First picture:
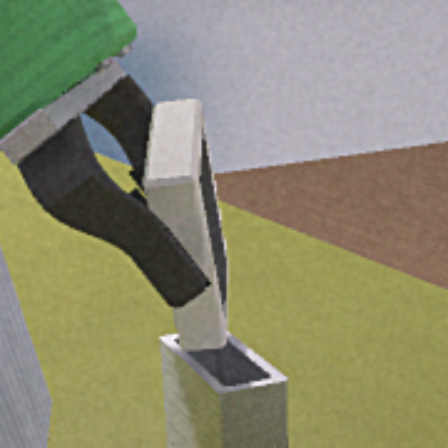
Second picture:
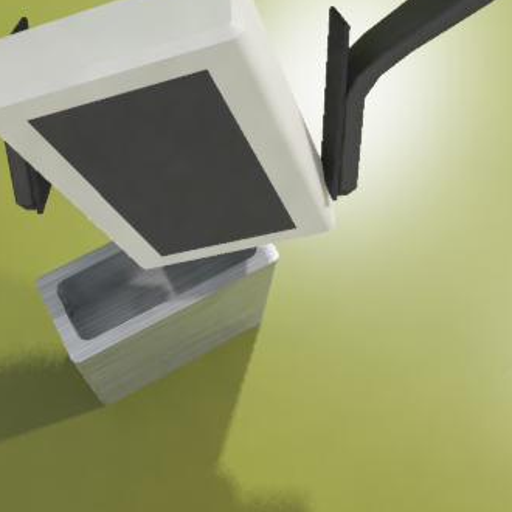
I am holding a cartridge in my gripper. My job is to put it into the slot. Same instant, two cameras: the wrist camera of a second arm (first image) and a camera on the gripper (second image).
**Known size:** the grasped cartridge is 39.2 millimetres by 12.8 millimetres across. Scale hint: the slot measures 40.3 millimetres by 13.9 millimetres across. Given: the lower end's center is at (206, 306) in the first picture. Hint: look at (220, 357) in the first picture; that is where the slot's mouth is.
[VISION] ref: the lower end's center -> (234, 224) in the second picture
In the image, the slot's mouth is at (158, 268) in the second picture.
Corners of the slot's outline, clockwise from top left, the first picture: (171, 338), (216, 331), (274, 377), (225, 387)
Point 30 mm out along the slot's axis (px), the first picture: (216, 252)
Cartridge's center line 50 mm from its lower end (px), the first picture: (176, 154)
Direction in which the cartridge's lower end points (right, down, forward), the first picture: [0.12, 0.71, 0.70]
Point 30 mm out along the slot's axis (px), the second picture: (147, 202)
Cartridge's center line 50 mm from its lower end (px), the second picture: (115, 59)
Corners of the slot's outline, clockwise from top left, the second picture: (52, 284), (228, 198), (261, 252), (81, 344)
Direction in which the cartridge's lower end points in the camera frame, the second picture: [0.34, 0.46, 0.82]
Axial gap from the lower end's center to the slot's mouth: 10 mm
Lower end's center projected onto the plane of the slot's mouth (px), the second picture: (232, 243)
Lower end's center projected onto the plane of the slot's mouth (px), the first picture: (207, 338)
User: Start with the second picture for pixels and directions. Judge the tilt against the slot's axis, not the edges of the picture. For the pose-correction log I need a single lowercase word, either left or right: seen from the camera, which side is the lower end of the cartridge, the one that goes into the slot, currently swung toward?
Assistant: right
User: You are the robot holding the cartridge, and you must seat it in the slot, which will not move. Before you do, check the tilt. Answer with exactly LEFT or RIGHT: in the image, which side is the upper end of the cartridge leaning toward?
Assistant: LEFT
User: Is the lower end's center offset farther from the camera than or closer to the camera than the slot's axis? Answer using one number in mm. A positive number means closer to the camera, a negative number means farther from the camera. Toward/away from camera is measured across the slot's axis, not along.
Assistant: -5
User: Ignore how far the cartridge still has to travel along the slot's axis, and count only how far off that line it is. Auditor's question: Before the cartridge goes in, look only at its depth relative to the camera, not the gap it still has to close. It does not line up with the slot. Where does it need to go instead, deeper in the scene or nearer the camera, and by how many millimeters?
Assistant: Nearer the camera, 5 mm
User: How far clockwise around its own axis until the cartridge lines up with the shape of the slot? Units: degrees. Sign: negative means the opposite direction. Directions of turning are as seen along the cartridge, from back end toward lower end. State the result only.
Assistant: -26
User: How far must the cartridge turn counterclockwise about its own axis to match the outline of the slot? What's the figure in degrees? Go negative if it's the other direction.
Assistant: 26
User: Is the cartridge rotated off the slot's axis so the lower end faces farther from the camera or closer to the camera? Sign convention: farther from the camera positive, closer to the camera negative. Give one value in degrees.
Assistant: -5
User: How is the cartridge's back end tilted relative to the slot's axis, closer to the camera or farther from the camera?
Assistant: Farther
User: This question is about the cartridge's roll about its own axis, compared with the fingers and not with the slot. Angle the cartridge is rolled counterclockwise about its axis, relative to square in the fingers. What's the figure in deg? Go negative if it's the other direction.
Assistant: -1
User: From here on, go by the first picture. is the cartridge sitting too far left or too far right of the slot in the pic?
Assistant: too far left
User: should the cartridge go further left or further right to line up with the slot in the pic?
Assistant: further right
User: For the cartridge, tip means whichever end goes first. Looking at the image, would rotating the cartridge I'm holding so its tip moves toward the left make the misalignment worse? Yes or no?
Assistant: No
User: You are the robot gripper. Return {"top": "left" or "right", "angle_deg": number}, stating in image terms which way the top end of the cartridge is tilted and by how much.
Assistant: {"top": "left", "angle_deg": 7}
